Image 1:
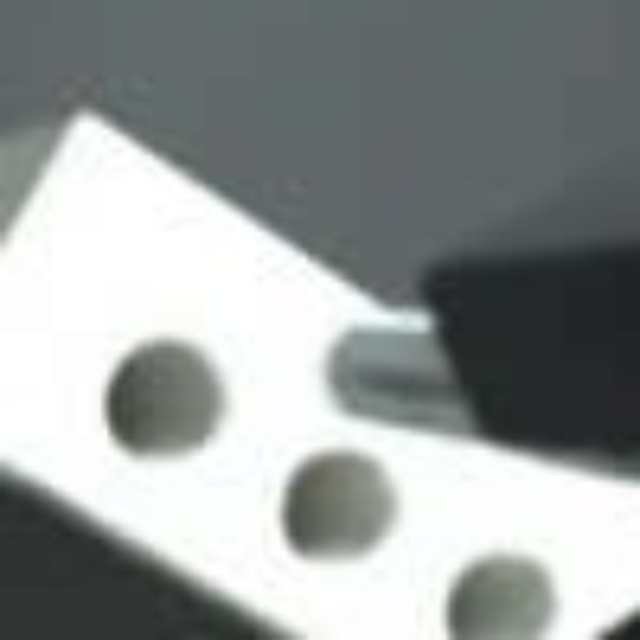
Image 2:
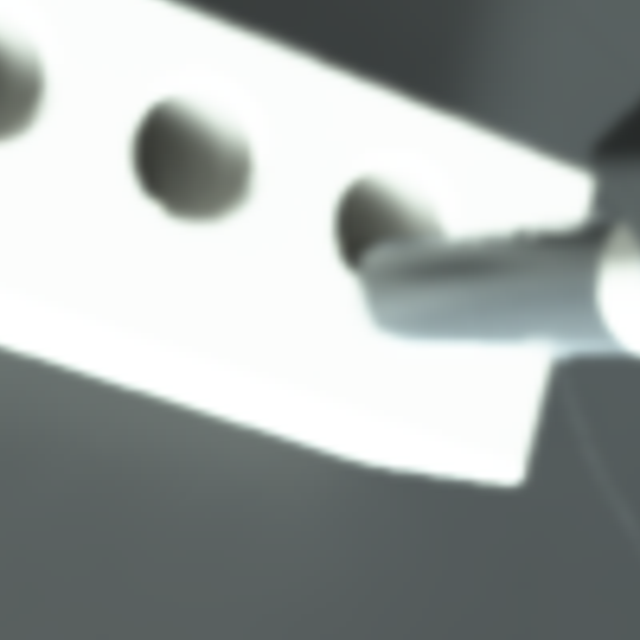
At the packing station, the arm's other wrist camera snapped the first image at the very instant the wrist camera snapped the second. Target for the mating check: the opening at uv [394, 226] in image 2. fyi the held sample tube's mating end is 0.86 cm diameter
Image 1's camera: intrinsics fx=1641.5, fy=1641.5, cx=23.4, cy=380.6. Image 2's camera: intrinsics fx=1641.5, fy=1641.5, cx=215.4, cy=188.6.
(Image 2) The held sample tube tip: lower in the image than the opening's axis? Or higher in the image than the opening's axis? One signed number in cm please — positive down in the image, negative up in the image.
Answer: 0.57

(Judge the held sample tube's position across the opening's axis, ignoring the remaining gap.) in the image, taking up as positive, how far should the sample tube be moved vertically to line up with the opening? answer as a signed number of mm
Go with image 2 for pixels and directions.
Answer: +5.7 mm

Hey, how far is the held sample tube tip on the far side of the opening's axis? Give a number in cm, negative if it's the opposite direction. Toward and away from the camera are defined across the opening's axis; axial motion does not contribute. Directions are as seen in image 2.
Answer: -0.94

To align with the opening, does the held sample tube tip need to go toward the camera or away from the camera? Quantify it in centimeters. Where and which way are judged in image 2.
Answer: away, 0.94 cm

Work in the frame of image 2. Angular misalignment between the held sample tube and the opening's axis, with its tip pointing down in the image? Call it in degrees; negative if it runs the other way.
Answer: 0.3

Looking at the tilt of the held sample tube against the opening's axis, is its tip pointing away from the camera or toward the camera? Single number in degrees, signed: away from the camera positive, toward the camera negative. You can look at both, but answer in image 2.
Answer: -3.0
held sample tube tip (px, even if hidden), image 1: (358, 367)
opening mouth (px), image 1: (165, 407)
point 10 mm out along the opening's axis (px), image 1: (207, 418)
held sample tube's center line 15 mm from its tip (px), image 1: (447, 380)
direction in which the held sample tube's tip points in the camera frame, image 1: [-0.21, -0.07, 0.98]
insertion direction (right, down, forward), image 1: [-0.26, -0.07, 0.96]
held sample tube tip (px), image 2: (395, 297)
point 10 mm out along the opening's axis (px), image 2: (454, 218)
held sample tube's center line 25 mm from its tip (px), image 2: (609, 283)
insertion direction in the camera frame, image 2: [-0.38, 0.08, 0.92]
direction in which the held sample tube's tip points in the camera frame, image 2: [-0.43, 0.09, 0.90]
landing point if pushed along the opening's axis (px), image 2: (303, 301)
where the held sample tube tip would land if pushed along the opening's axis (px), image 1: (275, 355)
